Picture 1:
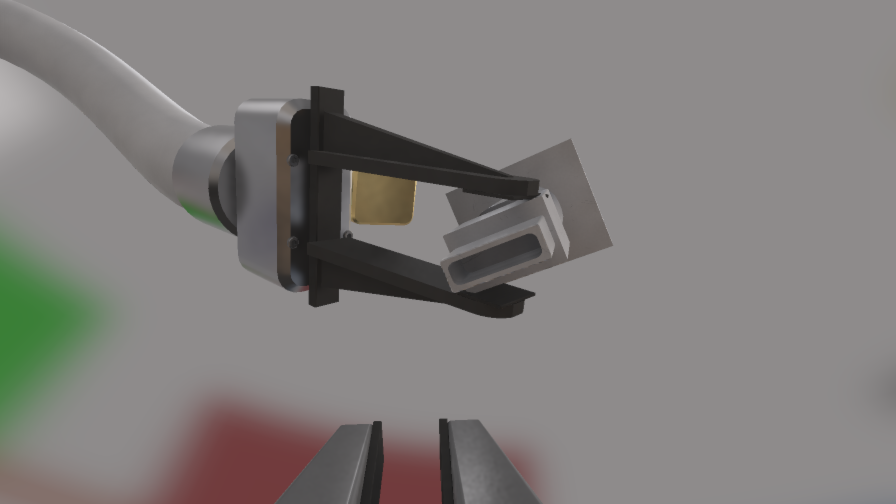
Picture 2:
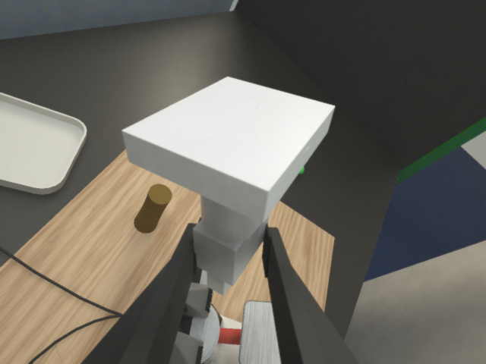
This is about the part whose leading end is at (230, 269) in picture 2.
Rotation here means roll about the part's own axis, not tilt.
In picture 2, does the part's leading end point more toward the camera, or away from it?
Away
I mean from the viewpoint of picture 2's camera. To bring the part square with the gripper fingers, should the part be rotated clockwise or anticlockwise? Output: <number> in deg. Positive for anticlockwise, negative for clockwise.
29
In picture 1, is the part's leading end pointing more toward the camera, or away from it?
Toward
